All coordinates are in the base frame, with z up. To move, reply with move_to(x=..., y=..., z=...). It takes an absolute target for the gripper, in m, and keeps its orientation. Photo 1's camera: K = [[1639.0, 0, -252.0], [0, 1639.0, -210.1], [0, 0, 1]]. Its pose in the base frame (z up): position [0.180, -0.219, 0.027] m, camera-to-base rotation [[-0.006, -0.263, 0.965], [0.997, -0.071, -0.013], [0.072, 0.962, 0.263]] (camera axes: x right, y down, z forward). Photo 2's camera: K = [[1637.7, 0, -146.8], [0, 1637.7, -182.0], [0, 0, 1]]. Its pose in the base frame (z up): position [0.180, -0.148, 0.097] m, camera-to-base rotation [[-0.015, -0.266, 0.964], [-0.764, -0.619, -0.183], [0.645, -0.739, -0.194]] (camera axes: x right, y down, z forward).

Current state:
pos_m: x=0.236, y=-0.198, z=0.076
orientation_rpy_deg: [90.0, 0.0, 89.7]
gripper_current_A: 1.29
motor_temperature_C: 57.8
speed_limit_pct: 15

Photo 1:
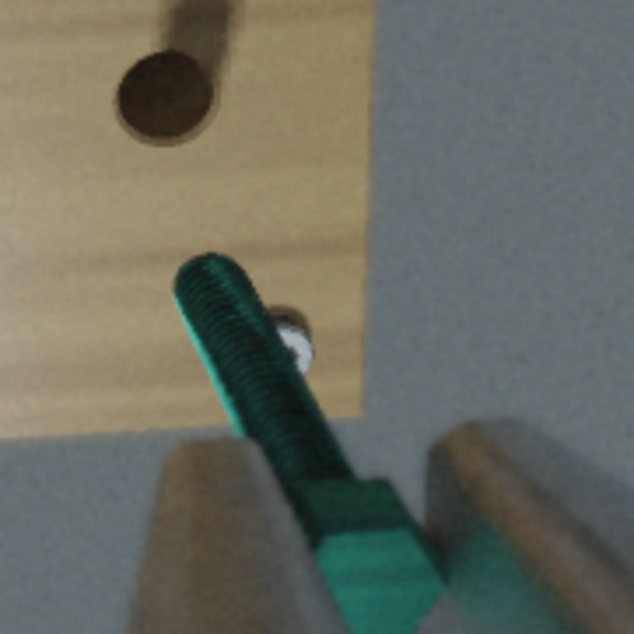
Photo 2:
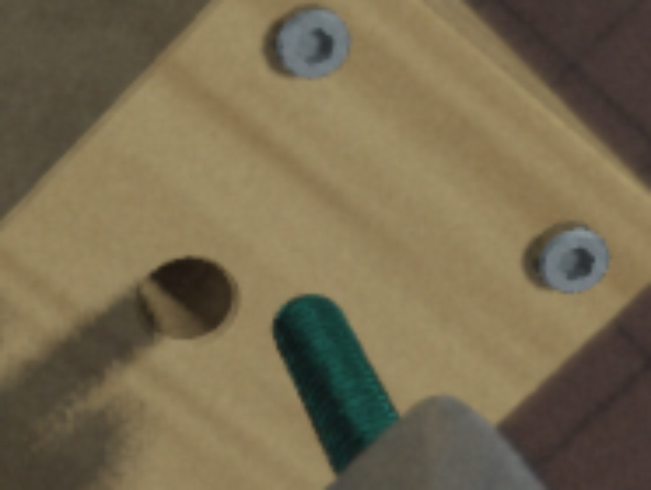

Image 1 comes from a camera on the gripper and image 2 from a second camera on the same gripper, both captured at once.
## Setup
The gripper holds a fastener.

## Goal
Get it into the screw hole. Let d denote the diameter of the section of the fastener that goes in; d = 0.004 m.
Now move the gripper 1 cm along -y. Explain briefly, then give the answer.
Now at x=0.236, y=-0.198, z=0.076
Move by x=0.000, y=-0.010, z=0.000
x: 0.236 + 0.000 = 0.236
y: -0.198 - 0.010 = -0.208
z: 0.076 + 0.000 = 0.076
Answer: move_to(x=0.236, y=-0.208, z=0.076)
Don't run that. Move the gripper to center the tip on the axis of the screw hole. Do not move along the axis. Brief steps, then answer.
Now at x=0.236, y=-0.198, z=0.076
Move by x=0.000, y=0.000, z=-0.006
x: 0.236 + 0.000 = 0.236
y: -0.198 + 0.000 = -0.198
z: 0.076 - 0.006 = 0.070
Answer: move_to(x=0.236, y=-0.198, z=0.070)
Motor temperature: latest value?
57.8 C
